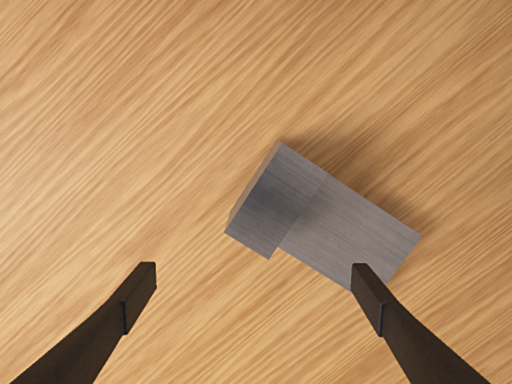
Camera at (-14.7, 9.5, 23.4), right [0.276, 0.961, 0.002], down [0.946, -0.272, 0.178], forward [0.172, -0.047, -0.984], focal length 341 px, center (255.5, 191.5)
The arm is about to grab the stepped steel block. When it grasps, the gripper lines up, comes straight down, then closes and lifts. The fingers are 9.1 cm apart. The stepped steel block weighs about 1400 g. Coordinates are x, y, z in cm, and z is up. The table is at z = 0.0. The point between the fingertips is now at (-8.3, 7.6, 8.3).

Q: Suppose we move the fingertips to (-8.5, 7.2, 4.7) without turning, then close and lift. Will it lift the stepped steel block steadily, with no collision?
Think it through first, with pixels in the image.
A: Open fingertips: (167, 246) and (326, 247)
Their height above the table: 4.7 cm
Way in: clear.
The fingers overlap it by 0.6 cm from their tips.
They meet a corner or a slope.
That's too steep for friction to hold.
Answer: No.
